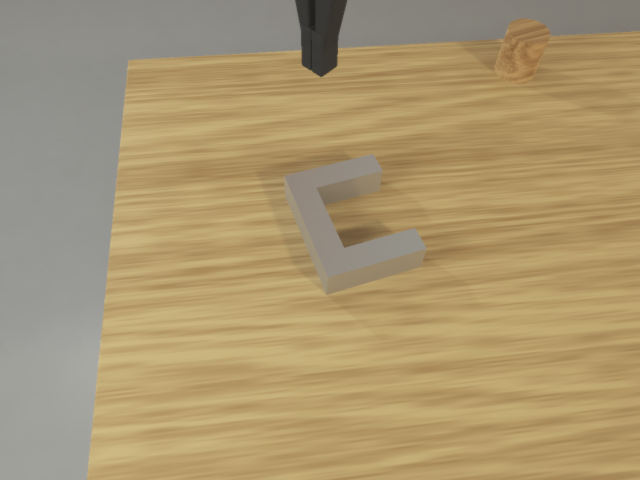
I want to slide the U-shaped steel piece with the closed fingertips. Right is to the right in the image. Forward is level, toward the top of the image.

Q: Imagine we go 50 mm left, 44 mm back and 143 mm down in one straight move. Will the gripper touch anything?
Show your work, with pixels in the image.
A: Path of the gripper's tip: [319, 65] to [248, 258]
Height above the table: 181 mm to 38 mm
Nothing is in the way.
Answer: No.
